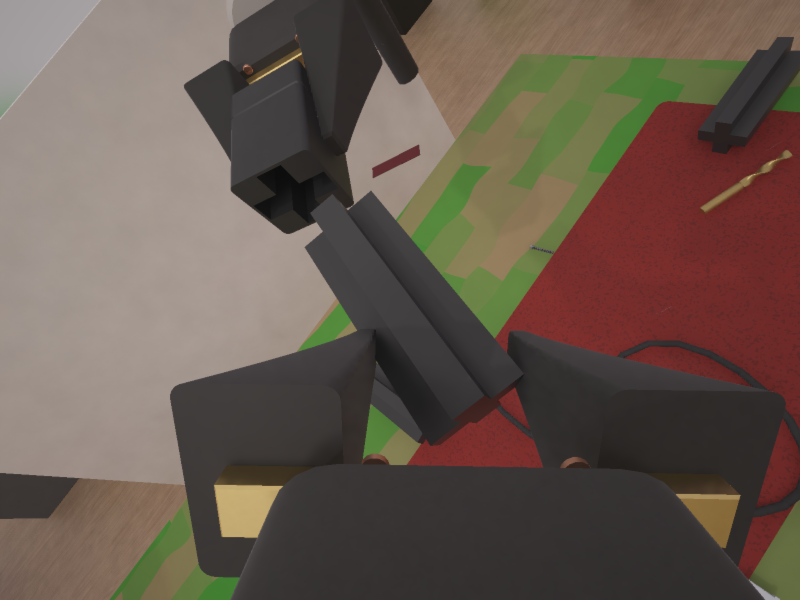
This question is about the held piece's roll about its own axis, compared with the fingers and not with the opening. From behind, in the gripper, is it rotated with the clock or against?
against
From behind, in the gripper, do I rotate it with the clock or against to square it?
with
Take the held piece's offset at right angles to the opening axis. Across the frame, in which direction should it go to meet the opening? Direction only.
left
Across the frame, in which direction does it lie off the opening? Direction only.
right
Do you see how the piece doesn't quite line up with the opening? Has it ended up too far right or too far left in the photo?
It's ended up too far right.
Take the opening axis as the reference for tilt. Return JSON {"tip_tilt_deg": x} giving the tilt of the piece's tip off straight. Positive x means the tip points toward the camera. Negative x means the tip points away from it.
{"tip_tilt_deg": -7}
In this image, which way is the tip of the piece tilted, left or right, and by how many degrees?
Left, 21 degrees
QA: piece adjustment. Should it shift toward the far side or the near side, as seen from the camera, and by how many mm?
Far side, 3.5 mm
